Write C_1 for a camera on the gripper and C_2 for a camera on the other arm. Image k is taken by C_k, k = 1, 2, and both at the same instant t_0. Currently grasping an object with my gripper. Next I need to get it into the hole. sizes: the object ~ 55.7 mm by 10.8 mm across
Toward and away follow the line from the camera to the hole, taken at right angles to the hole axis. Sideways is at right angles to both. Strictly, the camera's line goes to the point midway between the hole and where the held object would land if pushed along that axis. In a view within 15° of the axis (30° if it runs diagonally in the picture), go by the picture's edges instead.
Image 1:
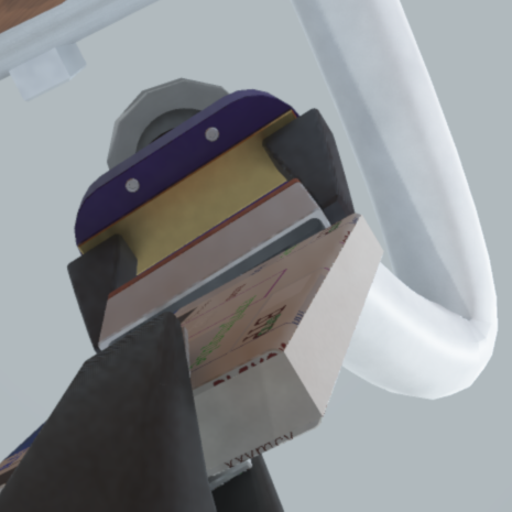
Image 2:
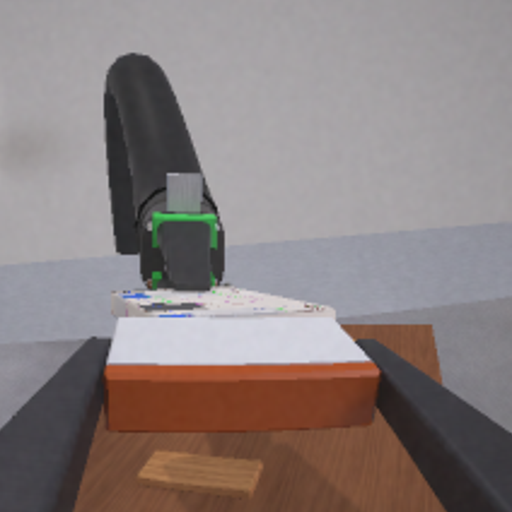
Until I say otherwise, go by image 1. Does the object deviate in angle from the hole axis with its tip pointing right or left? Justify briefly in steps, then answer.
Tip at x=258, y=294
50 mm back along its center line: x=194, y=374
If it were straight, that would be at x=288, y=387
The difference has a component of 87.7 px left
At about 6.14 px/mm, that's 87.7 / 6.14 = 14.3 mm
Its back end leans asin(14.3 / 50) = 17° that way, so its tip points right
Answer: right

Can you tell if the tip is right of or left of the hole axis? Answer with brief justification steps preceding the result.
Tip at x=258, y=294, hole at x=222, y=301
Gap along the axis ≈ 8.5 mm
Pushed straight in, it lands at x=255, y=282
Its miss has a component of 35.9 px right
Scale that way ≈ 4.46 px/mm
Offset = 35.9 / 4.46 = 8.0 mm
Answer: right

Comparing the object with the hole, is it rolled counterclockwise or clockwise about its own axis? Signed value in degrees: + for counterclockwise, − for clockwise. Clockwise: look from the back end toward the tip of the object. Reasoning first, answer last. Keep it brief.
Across its tip, its midline runs from x=245, y=272 to x=271, y=315
Matched to the hole, that would run from x=245, y=272 to x=271, y=315
So it's rolled about 0°
Answer: 0

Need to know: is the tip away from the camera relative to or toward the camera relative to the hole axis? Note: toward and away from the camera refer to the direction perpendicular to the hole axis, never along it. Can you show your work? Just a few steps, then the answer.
Tip at x=258, y=294, hole at x=222, y=301
Gap along the axis ≈ 8.5 mm
Pushed straight in, it lands at x=255, y=282
Its miss has a component of 10.9 px toward the camera
Scale that way ≈ 4.26 px/mm
Offset = 10.9 / 4.26 = 2.6 mm
Answer: toward

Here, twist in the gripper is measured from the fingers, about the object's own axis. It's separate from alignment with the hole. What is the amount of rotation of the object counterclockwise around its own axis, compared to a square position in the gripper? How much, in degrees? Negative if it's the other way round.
1

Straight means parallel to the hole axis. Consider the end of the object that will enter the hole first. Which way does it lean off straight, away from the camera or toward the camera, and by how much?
Away from the camera, 6°

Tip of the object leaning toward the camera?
No
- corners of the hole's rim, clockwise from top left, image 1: x=104, y=345, x=317, y=214, x=343, y=256, x=131, y=385
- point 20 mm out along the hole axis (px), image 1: x=228, y=332
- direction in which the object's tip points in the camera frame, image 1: [0.29, -0.18, 0.94]
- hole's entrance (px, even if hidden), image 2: x=226, y=341
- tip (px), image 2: x=252, y=330
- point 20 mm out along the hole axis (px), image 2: x=219, y=318
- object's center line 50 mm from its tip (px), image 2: x=199, y=311
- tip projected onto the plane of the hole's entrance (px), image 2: x=257, y=341
